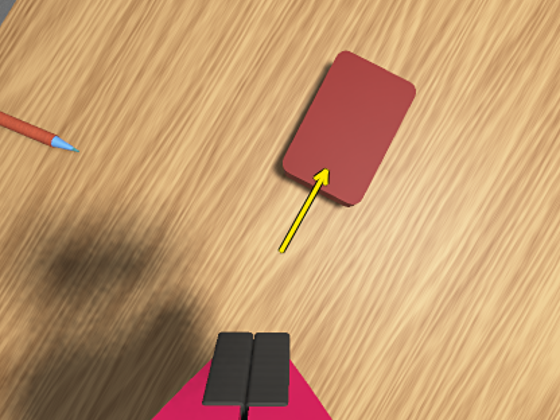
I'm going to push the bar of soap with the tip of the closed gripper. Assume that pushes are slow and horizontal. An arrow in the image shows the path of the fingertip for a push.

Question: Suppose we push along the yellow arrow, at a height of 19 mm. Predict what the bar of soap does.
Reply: It slides along with almost no turn.
